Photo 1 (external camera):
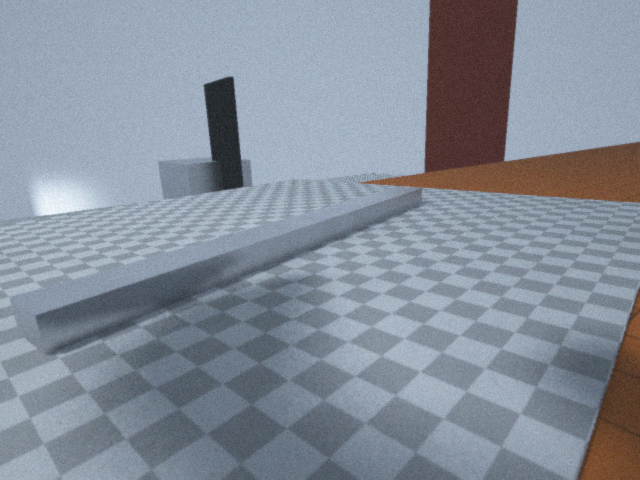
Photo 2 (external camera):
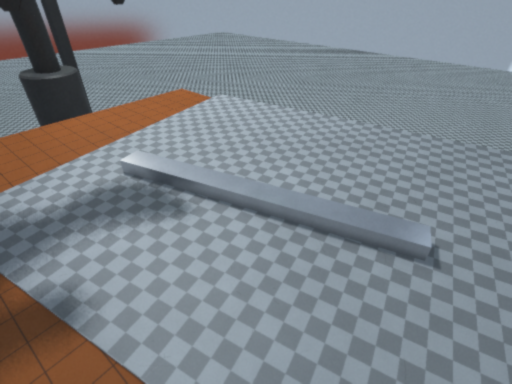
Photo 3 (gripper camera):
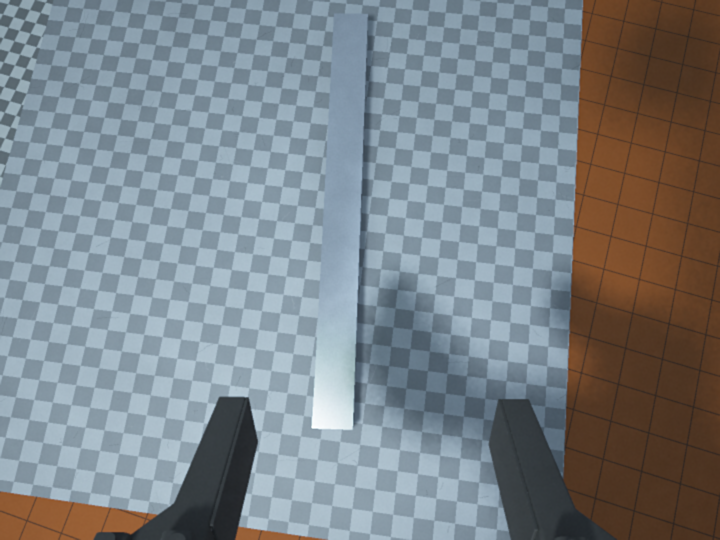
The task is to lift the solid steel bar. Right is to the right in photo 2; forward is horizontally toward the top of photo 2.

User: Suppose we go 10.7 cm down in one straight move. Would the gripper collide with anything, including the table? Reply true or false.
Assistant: false
